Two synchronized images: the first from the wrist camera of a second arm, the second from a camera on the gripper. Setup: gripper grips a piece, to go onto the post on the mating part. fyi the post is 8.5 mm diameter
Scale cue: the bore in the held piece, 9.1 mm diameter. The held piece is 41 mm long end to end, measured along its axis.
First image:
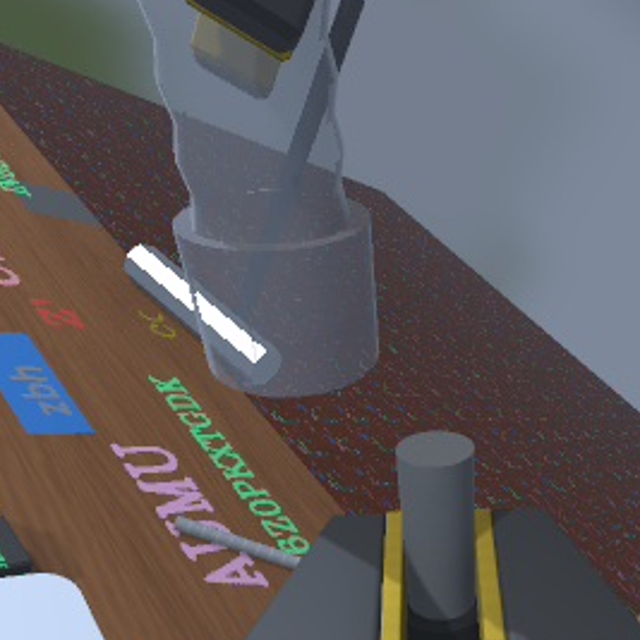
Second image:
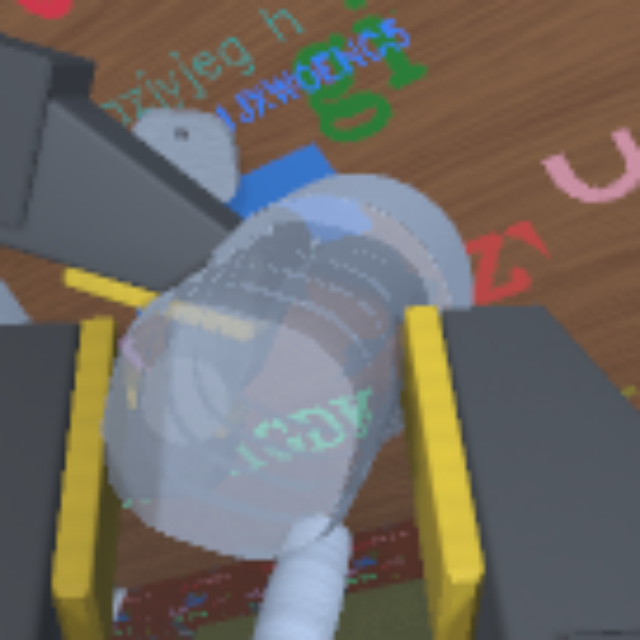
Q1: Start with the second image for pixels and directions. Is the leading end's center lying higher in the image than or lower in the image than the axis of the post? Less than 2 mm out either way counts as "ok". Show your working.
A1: Leading end at (358, 287), post at (183, 400)
Gap along the axis ≈ 6.2 mm
Pushed straight on, it lands at (360, 274)
Its miss has a component of 129.6 px up in the image
Scale that way ≈ 10.63 px/mm
Offset = 129.6 / 10.63 = 12.2 mm
So: higher
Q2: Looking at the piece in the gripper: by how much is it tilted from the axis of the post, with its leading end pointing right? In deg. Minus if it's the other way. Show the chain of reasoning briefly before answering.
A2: Leading end at (358, 287)
30 mm back along its center line: (274, 380)
If it were straight, that would be at (343, 381)
The difference has a component of 69.7 px left
At about 15.95 px/mm, that's 69.7 / 15.95 = 4.4 mm
Its tail end leans asin(4.4 / 30) = 8° that way, so its leading end points right
So: 8
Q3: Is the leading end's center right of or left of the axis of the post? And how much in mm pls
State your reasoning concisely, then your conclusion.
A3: Leading end at (358, 287), post at (183, 400)
Gap along the axis ≈ 6.2 mm
Pushed straight on, it lands at (360, 274)
Its miss has a component of 177.9 px right
Scale that way ≈ 10.88 px/mm
Offset = 177.9 / 10.88 = 16.4 mm
So: 16.4 mm right
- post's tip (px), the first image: (435, 448)
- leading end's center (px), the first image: (295, 356)
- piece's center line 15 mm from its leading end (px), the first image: (273, 218)
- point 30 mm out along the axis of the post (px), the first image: (419, 110)
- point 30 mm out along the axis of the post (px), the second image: (114, 520)
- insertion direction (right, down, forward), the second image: [0.08, -0.27, 0.96]
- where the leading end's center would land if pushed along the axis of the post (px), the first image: (304, 405)
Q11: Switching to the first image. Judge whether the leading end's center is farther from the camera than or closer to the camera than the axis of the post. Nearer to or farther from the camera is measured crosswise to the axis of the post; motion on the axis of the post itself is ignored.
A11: farther
